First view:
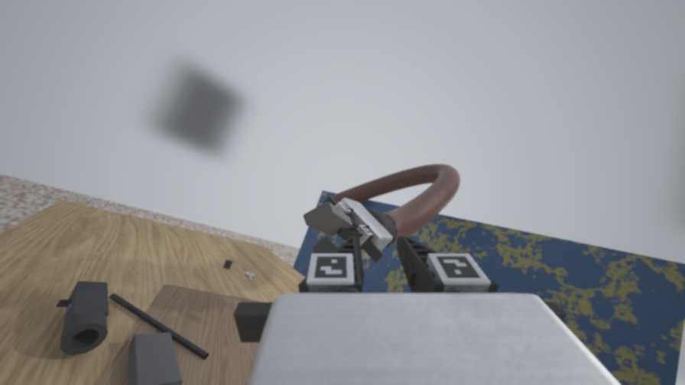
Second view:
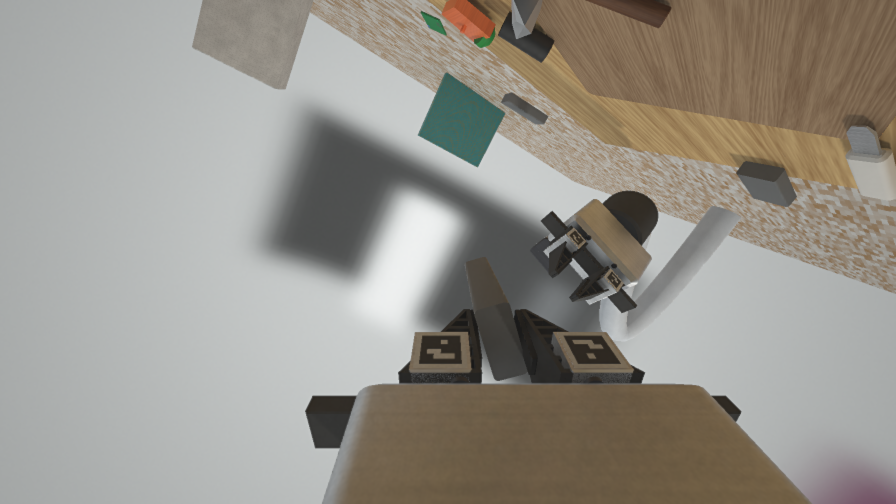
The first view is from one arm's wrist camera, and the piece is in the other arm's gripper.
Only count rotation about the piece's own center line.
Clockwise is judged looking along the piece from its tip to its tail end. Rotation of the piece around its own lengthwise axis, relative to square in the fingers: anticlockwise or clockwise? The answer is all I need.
Clockwise
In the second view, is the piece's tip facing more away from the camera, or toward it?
Away
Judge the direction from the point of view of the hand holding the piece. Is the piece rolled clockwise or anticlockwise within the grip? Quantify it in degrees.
Anticlockwise, 17 deg
